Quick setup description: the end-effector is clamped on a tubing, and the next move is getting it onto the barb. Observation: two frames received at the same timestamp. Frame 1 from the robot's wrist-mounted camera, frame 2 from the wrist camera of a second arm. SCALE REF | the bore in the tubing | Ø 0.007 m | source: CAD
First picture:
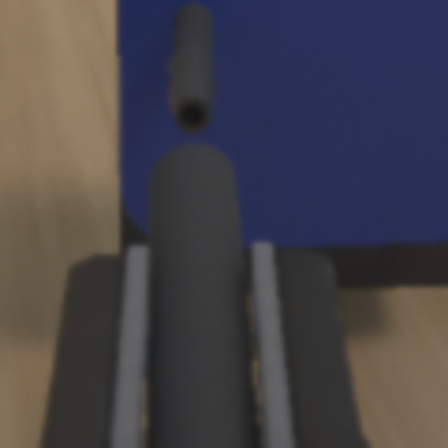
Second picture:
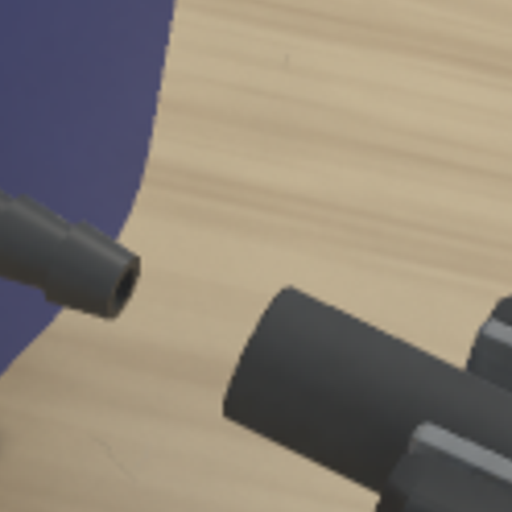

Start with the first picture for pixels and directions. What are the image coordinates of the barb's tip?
(192, 115)
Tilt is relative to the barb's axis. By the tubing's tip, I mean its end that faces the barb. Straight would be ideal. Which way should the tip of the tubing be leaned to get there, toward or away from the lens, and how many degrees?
Away from the lens, 4°
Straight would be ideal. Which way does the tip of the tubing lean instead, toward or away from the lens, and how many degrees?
Toward the lens, 4°
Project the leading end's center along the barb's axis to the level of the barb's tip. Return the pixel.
(192, 116)
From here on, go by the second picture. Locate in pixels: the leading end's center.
(254, 350)
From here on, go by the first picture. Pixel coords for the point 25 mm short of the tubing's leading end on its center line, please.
(202, 414)
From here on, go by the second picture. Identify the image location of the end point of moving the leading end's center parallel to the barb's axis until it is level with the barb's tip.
(123, 289)
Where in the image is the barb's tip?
(124, 288)
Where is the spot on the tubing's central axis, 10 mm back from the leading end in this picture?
(379, 411)
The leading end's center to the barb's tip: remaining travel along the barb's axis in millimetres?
10.8 mm
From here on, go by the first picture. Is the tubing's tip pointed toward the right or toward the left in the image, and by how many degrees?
Toward the left, 2°
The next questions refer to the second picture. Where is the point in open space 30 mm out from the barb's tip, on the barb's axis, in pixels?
(497, 461)
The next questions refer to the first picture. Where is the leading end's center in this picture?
(192, 181)
